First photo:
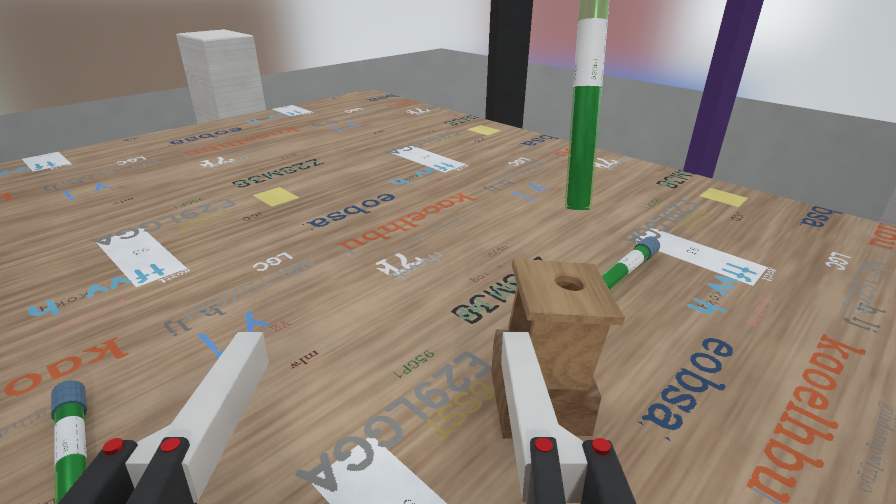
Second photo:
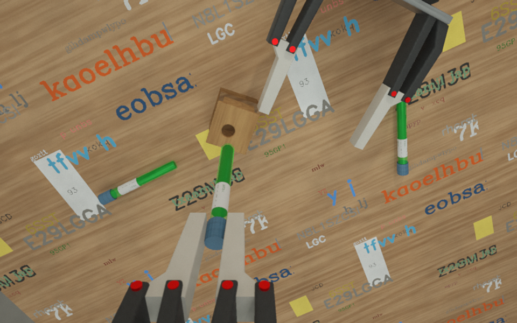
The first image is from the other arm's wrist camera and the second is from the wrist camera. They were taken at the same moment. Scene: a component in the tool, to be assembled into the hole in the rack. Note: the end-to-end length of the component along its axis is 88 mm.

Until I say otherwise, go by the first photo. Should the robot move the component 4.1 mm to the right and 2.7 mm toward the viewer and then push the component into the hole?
Not yet. Tilt the component's tail end 10° to the right and 15° toward the viewer, pivoting on its leading end. Then make that move, and slide it straight in.
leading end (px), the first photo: (577,208)
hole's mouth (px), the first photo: (569,281)
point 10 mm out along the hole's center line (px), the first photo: (575,260)
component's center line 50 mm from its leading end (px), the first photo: (589,67)
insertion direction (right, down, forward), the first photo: [-0.11, 0.86, 0.50]
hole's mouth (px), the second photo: (228,131)
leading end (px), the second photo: (227,148)
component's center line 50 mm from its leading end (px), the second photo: (221,194)
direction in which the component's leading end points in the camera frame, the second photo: [0.01, -0.63, 0.78]
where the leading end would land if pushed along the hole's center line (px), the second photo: (229,136)
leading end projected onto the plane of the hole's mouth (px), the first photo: (560,275)
